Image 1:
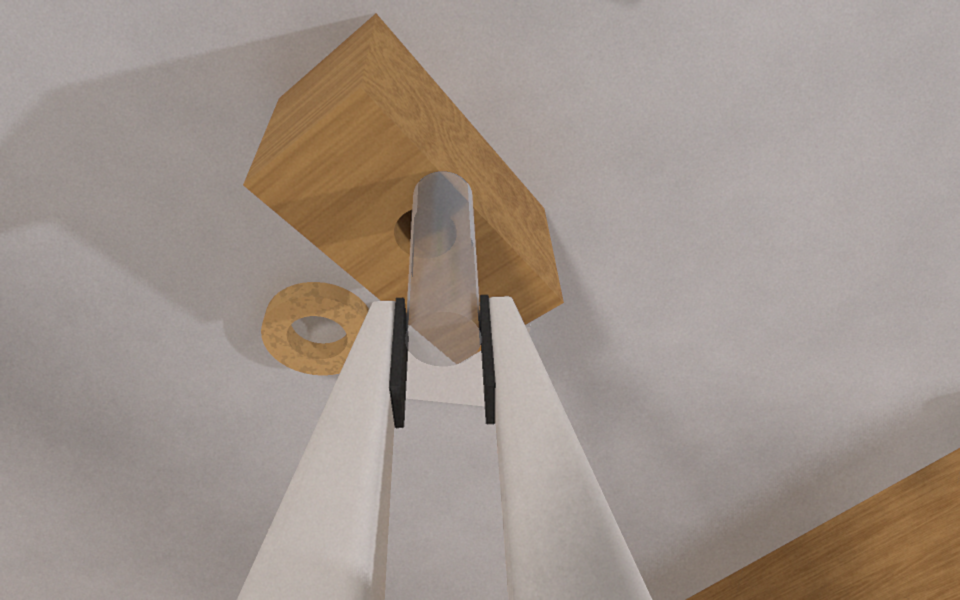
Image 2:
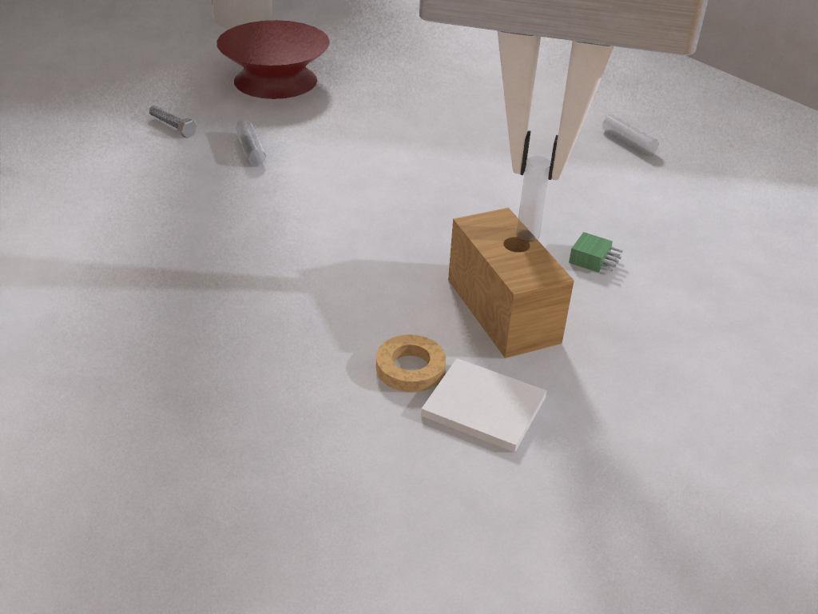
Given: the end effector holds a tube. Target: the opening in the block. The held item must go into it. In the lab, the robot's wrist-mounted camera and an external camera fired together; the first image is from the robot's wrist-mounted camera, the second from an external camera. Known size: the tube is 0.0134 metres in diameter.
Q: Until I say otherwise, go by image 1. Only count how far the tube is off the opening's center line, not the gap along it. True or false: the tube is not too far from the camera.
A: True
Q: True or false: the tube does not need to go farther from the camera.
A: False
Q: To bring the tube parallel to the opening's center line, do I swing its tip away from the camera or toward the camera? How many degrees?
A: 0°
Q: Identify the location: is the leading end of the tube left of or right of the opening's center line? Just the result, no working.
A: Right
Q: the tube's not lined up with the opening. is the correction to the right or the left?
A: to the left
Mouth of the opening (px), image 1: (425, 233)
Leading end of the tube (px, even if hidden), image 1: (442, 194)
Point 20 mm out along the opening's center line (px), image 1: (423, 287)
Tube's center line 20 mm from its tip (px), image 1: (443, 247)
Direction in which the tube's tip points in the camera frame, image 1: [-0.04, -0.65, 0.75]
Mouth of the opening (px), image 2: (516, 244)
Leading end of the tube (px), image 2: (527, 235)
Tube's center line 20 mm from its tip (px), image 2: (532, 205)
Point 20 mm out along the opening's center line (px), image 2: (520, 214)
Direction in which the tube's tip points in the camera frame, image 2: [-0.03, 0.78, 0.63]
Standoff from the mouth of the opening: 0.000 m
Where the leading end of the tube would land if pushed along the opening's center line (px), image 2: (527, 235)
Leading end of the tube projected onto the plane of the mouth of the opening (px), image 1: (442, 194)
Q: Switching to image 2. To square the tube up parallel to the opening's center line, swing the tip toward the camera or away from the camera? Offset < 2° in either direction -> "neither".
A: neither
